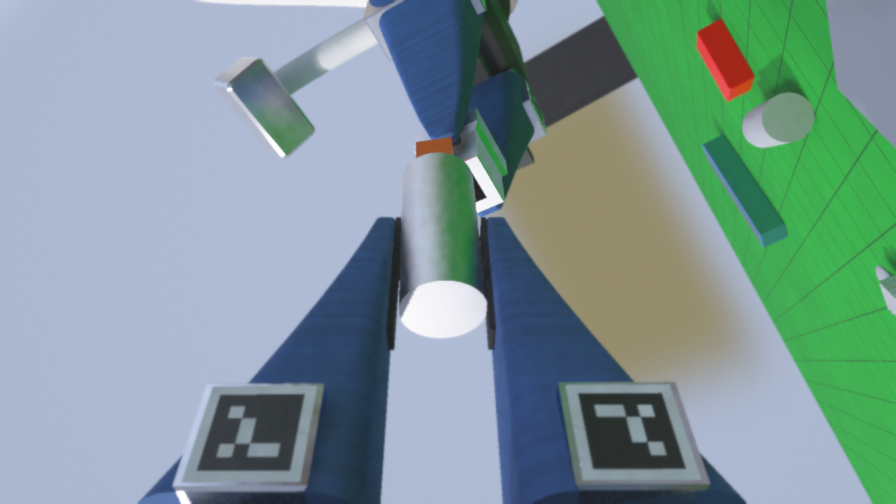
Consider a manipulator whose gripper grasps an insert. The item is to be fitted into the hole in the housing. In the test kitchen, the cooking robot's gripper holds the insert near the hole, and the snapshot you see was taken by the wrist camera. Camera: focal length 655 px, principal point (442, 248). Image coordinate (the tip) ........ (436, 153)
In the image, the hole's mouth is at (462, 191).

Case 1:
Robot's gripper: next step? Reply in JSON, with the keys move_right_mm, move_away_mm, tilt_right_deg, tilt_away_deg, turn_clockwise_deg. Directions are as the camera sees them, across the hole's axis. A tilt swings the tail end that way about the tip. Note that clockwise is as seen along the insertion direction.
{"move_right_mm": 6.9, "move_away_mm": 13.8, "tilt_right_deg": -1, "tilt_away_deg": -2, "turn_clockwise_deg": -20}
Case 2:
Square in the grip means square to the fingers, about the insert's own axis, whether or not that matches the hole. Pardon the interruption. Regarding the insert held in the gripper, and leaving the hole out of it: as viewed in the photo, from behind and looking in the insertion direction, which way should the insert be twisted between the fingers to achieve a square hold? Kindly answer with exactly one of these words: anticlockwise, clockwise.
clockwise
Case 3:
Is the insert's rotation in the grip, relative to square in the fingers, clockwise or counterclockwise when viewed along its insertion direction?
Counterclockwise
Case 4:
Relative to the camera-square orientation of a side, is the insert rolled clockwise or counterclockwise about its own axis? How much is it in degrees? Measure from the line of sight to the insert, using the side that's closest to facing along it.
Counterclockwise, 6°
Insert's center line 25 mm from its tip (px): (438, 212)
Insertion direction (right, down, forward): [-0.01, -0.65, 0.76]
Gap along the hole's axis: 1.6 mm
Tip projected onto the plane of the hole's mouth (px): (436, 150)
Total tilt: 2°
